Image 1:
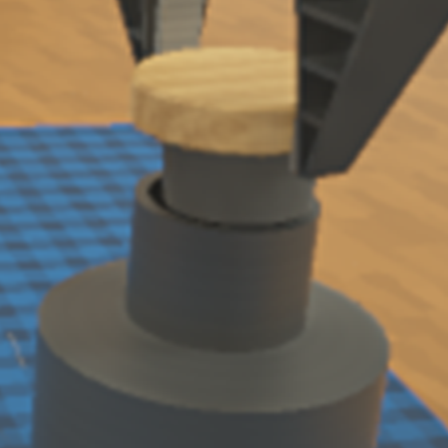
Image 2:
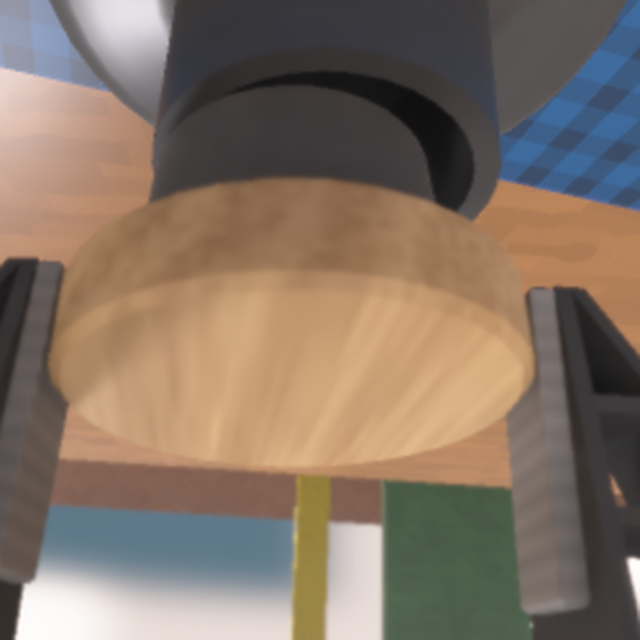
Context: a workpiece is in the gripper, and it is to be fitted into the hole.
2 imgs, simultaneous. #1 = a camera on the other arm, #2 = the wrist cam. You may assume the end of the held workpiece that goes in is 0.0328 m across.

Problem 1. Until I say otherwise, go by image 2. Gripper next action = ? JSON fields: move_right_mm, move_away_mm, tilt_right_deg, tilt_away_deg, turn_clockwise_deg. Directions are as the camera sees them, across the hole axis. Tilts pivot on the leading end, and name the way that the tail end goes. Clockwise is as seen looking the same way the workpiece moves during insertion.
{"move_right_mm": 3.6, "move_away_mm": 0.0, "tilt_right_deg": -3, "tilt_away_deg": 2, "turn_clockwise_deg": 0}
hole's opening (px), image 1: [227, 197]
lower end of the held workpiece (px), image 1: [238, 198]
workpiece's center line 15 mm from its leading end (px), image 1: [242, 128]
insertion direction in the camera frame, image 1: [-0.08, 0.92, 0.38]
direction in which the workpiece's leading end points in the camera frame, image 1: [-0.03, 0.93, 0.36]
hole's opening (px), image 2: [323, 184]
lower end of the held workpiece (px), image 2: [291, 190]
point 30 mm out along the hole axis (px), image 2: [313, 434]
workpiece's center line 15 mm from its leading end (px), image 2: [290, 304]
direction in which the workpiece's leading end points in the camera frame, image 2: [0.01, -0.91, 0.42]
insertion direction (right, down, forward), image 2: [0.05, -0.92, 0.39]
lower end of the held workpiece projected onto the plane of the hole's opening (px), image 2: [291, 182]
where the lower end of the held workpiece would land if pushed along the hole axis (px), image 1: [238, 202]
